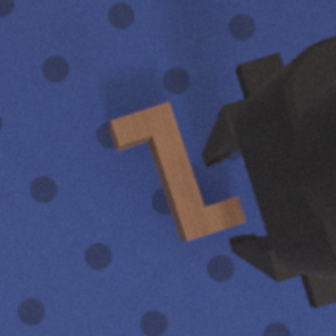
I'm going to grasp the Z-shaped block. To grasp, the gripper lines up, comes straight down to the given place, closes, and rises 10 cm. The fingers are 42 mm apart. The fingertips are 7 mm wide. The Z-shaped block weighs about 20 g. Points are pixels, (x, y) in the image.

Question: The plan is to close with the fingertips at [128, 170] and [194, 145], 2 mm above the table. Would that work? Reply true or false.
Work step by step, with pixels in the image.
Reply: Way in: clear.
The fingers overlap it by 17 mm from their tips.
Width at the pads: 14 mm
Once gripped, the pads press on it head-on.
Weight: about 20 g
Center of mass: [175, 173], 12 mm horizontally from the middle of where it's gripped
The pads can hold that.
Answer: true
